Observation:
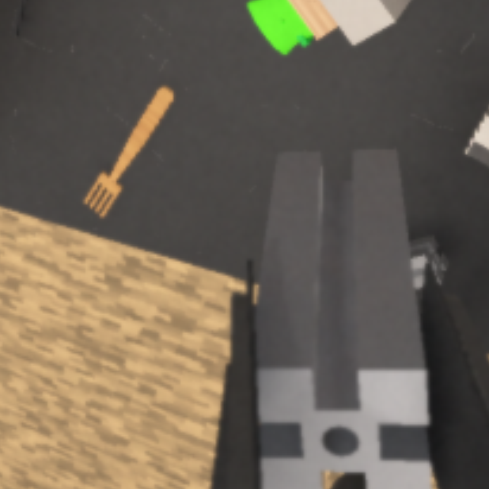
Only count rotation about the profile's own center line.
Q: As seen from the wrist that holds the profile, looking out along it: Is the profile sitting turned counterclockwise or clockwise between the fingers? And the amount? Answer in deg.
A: 6.6° counterclockwise
